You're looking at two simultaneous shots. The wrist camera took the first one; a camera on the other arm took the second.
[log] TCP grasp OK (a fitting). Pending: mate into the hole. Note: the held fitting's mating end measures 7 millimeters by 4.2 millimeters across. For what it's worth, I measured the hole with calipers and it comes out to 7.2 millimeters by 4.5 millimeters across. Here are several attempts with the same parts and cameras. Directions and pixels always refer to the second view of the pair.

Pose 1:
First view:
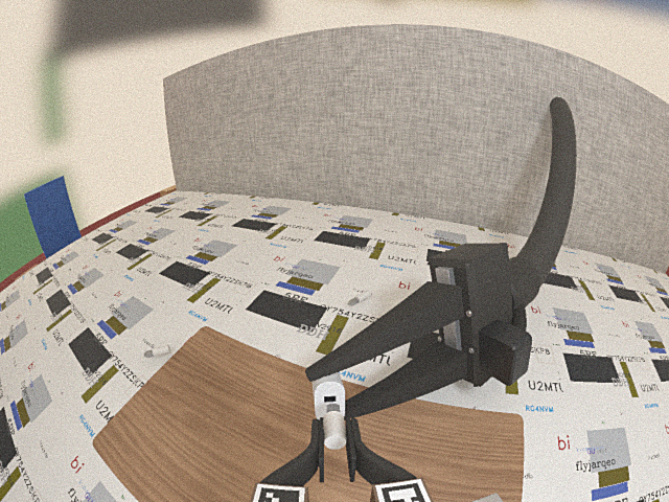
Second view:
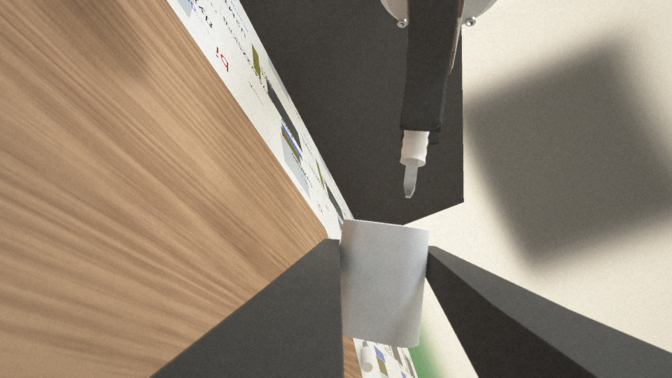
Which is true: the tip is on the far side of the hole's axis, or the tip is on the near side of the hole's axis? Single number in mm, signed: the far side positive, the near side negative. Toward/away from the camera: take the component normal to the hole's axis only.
-0.5
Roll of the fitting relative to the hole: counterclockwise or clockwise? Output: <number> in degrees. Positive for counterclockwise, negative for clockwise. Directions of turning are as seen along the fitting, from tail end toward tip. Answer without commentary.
-1
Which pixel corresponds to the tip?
[408, 197]
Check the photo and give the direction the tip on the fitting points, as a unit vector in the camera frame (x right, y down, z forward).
[-0.17, 0.96, -0.20]

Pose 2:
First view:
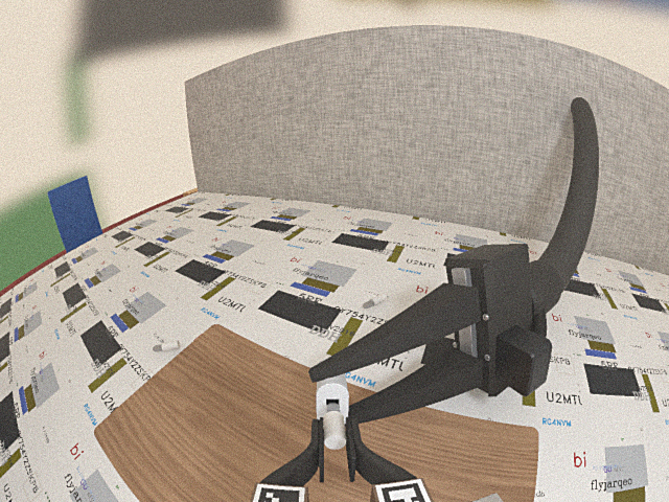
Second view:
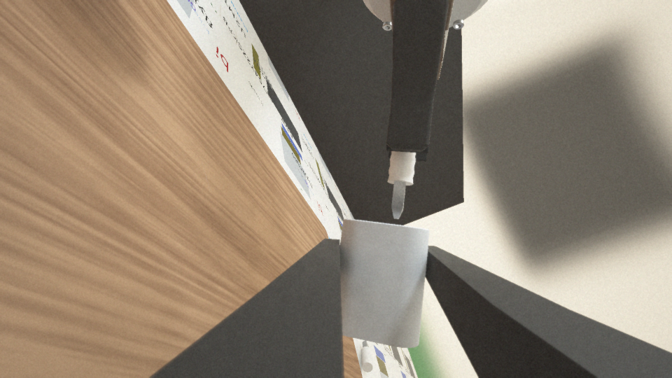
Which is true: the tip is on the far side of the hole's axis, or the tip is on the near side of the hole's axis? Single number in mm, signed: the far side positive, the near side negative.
0.0
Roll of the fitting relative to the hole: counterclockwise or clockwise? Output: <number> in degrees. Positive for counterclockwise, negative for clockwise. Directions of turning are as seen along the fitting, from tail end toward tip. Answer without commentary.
0
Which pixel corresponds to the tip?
[396, 218]
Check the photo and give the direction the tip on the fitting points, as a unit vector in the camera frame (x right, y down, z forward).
[-0.13, 0.98, -0.13]

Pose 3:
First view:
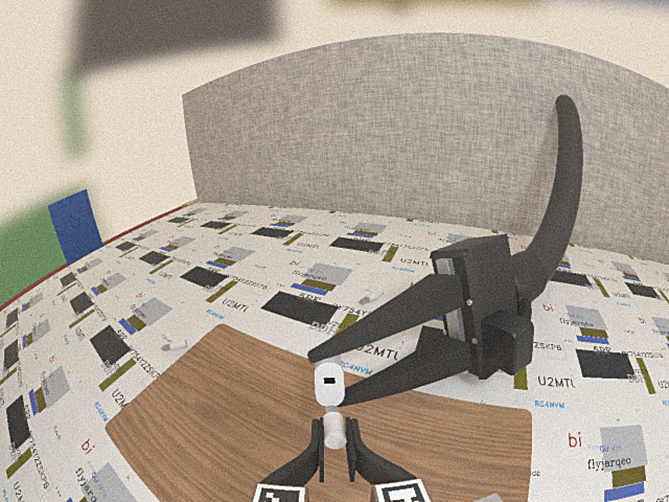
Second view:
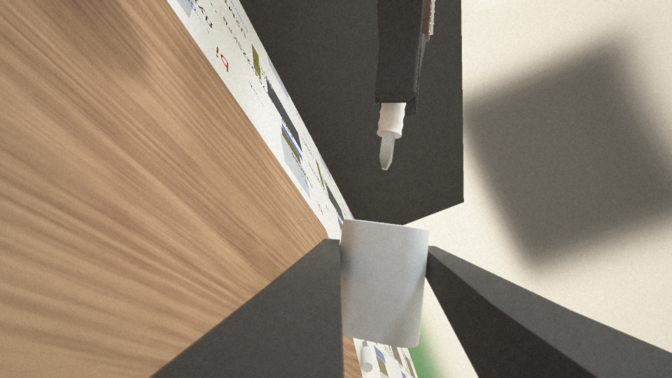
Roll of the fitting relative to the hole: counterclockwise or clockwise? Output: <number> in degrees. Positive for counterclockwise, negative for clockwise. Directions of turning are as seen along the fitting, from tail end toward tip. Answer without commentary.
-2
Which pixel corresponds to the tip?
[384, 169]
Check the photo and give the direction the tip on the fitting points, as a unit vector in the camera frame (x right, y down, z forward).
[-0.15, 0.98, -0.10]

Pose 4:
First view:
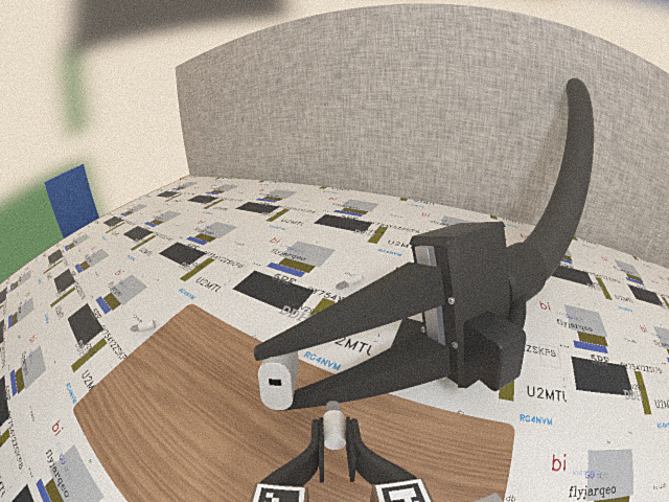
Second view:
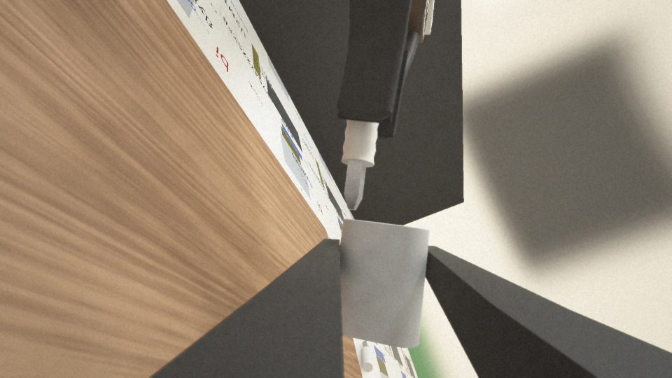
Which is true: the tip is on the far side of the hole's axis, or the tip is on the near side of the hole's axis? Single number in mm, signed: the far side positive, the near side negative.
-30.6
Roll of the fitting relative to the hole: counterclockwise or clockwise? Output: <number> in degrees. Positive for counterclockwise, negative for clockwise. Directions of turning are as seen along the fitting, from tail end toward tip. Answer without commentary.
-1
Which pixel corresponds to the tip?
[351, 209]
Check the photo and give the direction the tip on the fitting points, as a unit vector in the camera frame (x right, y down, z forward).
[-0.13, 0.98, -0.13]

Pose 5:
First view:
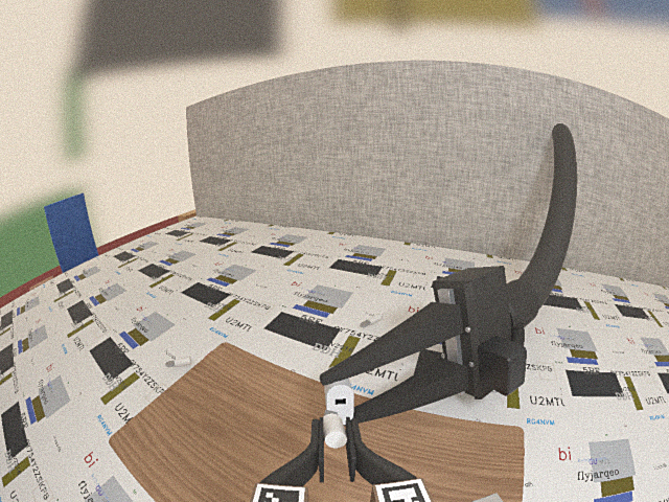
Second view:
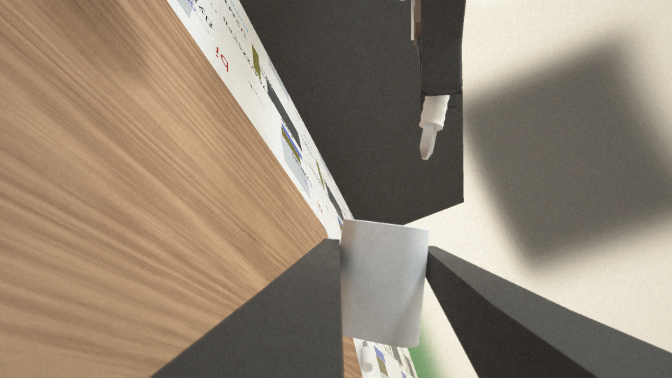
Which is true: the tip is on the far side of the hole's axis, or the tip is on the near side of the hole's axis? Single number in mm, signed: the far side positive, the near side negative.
8.8
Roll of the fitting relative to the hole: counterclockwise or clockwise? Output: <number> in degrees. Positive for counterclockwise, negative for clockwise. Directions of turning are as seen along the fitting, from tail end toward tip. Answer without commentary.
-14
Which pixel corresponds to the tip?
[424, 158]
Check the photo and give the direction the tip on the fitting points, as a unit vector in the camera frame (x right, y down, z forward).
[-0.22, 0.97, -0.07]
